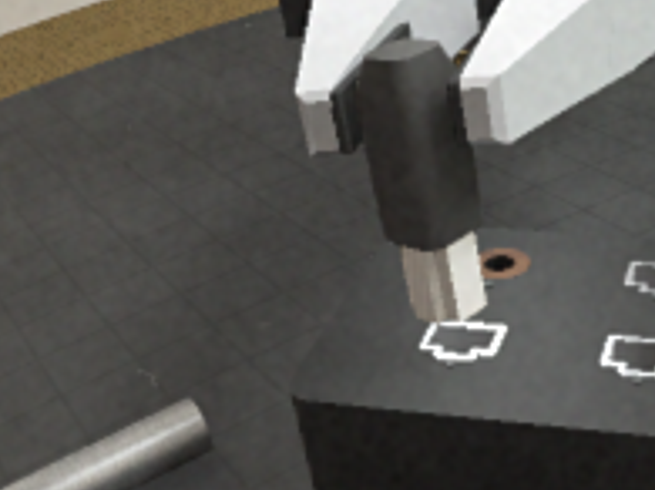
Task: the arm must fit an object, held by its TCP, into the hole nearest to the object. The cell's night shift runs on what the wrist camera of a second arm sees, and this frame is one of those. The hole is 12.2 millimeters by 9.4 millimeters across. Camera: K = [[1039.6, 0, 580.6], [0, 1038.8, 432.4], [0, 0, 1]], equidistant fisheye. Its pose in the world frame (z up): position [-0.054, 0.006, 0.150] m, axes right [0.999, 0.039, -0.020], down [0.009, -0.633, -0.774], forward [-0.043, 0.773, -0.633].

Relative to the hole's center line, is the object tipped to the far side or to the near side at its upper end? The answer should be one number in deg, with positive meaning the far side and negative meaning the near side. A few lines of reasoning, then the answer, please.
If it were straight, the object would be seen about 58° from end-on
It's seen about 60° from end-on
Its upper end leans 60 - 58 = 2° to the far side, so its lower end points to the near side
Answer: 2

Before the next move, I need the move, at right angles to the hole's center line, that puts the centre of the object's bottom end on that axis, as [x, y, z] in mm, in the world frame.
[0.4, 7.9, 0.0]

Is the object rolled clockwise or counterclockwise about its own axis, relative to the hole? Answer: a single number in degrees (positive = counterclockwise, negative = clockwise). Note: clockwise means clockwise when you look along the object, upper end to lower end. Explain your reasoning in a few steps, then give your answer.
Across its lower end, its midline runs from [431, 319] to [465, 295]
Matched to the hole, that would run from [441, 320] to [456, 293]
So it's rolled about 26° clockwise
Answer: -26

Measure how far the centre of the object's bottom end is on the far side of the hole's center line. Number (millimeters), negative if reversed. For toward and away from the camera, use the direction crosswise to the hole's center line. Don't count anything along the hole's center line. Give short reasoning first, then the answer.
Lower end at [448, 306], hole at [463, 337]
Gap along the axis ≈ 11.7 mm
Pushed straight in, it lands at [455, 362]
Its miss has a component of 23.9 px to the near side
Scale that way ≈ 3.1 px/mm
Offset = 23.9 / 3.1 = 7.7 mm
Answer: -7.7

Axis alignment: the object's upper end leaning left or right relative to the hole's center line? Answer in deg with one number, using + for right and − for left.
-4

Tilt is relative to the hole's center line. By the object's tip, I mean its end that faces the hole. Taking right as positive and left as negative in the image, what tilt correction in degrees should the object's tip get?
-4°

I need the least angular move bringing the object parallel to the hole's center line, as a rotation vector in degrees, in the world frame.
[1, 4, 0]
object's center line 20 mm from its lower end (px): [429, 202]
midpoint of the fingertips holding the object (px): [397, 119]
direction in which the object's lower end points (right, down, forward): [0.10, 0.79, 0.61]
